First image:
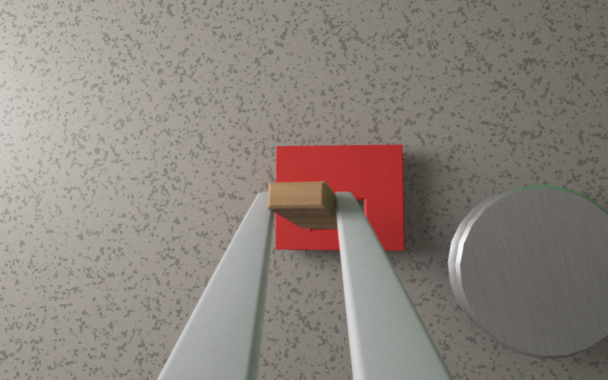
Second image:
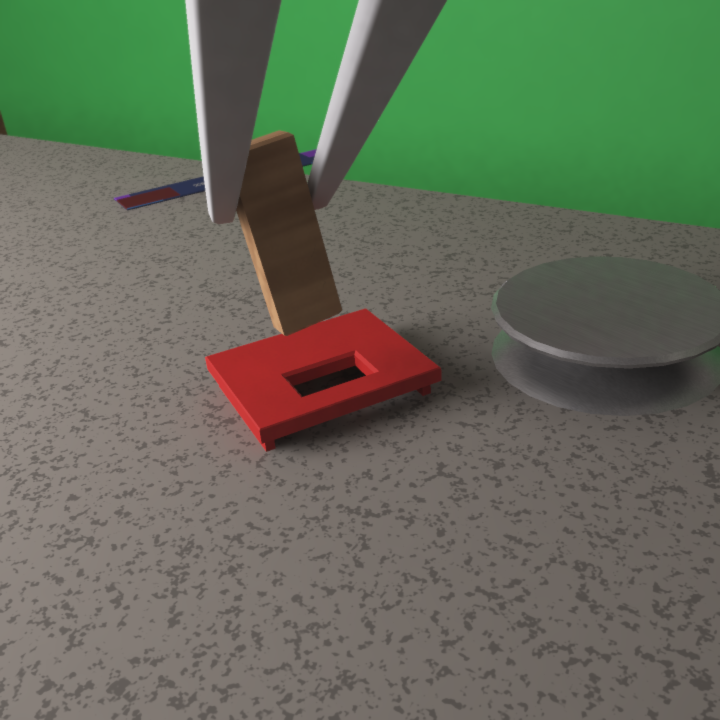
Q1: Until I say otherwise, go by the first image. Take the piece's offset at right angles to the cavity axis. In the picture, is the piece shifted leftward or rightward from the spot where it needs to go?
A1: It's shifted leftward.
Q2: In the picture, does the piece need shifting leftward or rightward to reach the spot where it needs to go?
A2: It needs shifting rightward.
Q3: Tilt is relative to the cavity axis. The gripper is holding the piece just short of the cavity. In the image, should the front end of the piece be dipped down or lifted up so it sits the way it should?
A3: up
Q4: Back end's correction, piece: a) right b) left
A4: a
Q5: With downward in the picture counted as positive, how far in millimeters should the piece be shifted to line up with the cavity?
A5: -2 mm
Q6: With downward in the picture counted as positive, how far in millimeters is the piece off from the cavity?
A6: +2 mm
